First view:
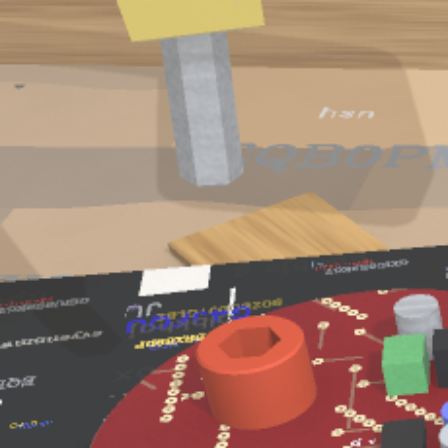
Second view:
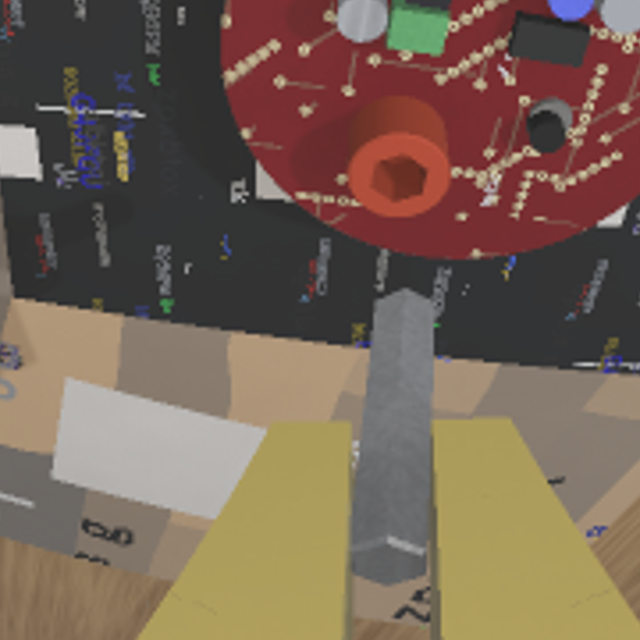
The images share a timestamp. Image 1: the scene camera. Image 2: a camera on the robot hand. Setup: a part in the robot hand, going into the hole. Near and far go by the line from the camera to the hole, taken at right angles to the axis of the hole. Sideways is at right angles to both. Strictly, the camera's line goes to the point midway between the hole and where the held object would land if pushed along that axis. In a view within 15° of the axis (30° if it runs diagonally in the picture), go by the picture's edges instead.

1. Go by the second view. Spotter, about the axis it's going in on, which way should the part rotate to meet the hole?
Clockwise

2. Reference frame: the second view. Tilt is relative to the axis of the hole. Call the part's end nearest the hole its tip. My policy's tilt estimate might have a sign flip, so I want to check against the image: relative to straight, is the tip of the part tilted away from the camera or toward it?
The tip is tilted away from the camera.

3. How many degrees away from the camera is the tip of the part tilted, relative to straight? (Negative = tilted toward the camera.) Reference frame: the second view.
6°

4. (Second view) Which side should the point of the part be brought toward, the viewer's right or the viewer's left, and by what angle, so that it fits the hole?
The viewer's left, 4°

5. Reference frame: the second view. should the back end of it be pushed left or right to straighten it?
right

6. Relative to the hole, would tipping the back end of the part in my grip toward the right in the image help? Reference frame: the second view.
Yes

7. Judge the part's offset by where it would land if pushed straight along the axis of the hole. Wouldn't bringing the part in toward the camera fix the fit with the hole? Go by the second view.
No
